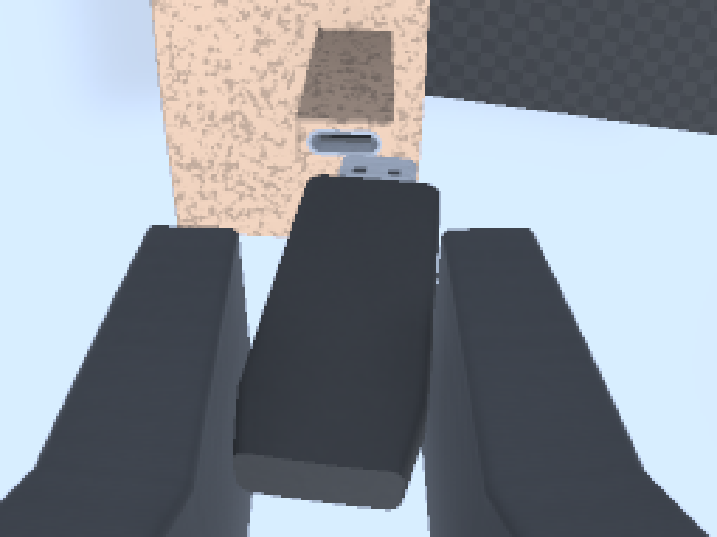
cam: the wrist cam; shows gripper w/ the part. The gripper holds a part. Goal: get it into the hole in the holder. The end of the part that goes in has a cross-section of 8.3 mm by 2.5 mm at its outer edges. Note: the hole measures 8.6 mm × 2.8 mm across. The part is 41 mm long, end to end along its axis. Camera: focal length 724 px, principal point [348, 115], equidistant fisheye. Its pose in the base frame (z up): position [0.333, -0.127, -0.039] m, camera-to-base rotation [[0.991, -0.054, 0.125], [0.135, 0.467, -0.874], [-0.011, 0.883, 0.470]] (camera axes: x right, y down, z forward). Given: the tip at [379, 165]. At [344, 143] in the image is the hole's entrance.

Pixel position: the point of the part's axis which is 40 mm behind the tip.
[319, 474]

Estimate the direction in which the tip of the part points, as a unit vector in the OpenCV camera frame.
[0.13, -0.46, 0.88]

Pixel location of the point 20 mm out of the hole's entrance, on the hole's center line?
[334, 239]

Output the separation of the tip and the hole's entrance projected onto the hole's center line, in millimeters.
12 mm

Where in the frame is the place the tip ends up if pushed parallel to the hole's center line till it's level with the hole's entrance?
[380, 112]

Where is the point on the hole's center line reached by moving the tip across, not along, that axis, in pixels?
[338, 198]

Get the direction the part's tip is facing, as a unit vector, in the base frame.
[0.27, -0.96, 0.01]

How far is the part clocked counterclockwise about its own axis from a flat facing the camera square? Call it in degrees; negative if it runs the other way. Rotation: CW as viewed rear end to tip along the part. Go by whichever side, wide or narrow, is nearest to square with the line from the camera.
7

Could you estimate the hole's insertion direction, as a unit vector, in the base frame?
[0.18, -0.98, 0.00]

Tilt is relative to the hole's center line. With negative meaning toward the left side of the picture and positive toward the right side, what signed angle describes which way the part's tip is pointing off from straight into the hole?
+5°

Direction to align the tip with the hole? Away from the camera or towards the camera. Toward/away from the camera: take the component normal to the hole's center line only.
away

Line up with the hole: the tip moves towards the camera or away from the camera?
away

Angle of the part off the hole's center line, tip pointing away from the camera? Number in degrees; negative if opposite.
0
